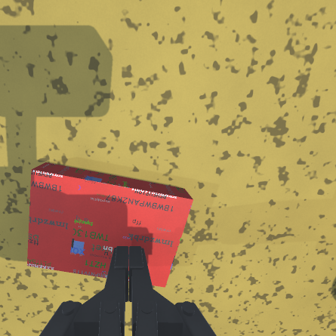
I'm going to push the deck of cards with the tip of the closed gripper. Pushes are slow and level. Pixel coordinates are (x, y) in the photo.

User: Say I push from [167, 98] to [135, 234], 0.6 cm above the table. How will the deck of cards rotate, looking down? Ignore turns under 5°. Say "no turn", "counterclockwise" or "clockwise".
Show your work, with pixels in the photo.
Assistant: In the photo, it goes mostly down.
The center of mass is at [107, 226].
The push's line passes right of the center of mass.
Pushing down, right of the center of mass, turns it clockwise.
Answer: clockwise
